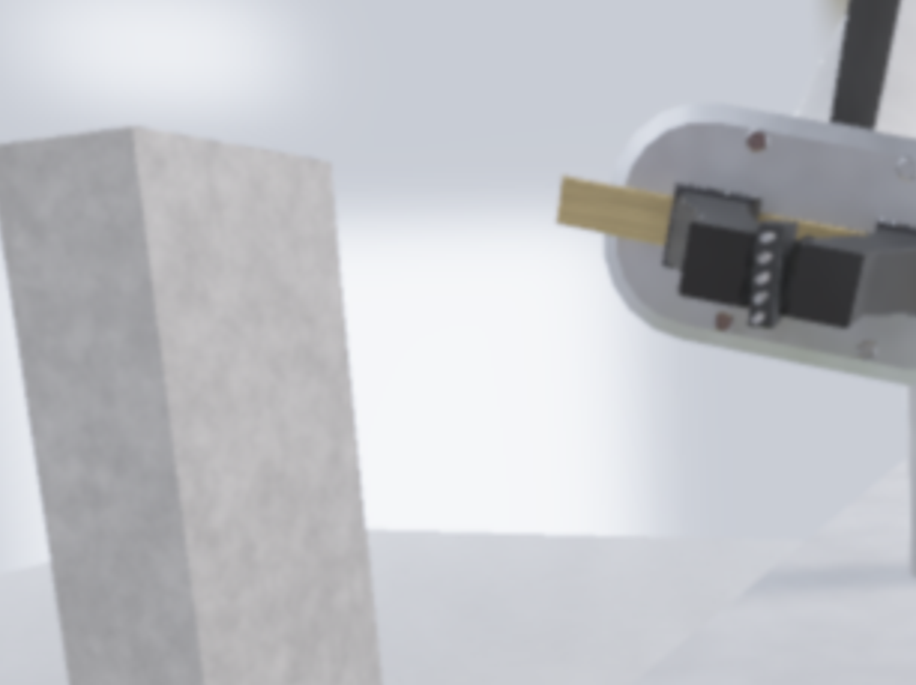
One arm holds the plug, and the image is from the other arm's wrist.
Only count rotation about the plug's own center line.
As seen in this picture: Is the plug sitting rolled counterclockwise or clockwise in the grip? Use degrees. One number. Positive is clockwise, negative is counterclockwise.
-4.7
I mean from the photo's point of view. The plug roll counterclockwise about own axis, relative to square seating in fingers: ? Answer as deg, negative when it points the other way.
4.7
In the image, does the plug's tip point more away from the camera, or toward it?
toward
